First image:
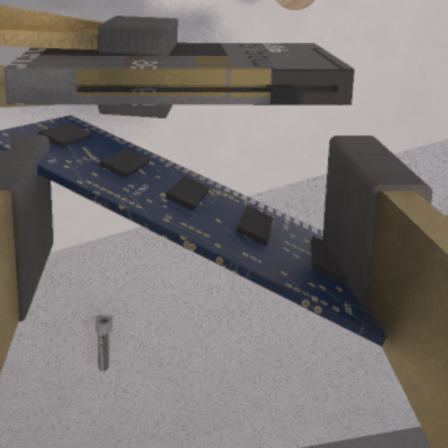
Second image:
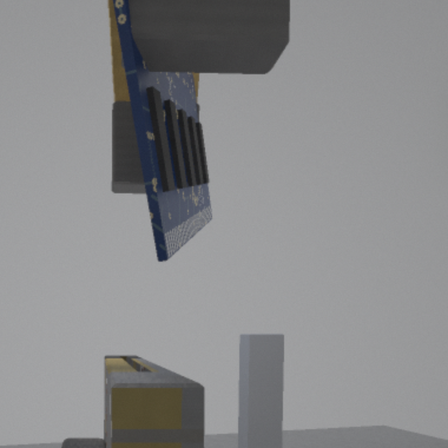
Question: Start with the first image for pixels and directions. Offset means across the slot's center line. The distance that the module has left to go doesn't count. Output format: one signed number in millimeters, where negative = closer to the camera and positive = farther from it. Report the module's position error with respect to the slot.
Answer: 12.8
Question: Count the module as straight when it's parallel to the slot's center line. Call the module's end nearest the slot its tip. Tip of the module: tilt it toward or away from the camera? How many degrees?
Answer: Toward, 16°
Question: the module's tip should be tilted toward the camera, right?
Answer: yes
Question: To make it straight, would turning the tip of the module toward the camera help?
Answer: Yes
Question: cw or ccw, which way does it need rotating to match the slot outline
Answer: ccw
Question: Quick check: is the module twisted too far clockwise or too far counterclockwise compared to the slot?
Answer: clockwise
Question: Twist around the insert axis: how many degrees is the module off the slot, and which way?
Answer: 20°, clockwise
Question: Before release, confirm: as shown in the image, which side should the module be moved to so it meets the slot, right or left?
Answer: Right
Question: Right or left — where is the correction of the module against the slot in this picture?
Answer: Right
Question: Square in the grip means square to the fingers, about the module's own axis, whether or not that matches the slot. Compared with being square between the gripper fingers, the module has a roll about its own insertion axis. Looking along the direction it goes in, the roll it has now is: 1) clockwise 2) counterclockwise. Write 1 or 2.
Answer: 1
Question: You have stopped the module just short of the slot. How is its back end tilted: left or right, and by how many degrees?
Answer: Left, 12°
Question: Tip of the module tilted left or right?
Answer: Right
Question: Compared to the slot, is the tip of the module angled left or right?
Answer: Right.
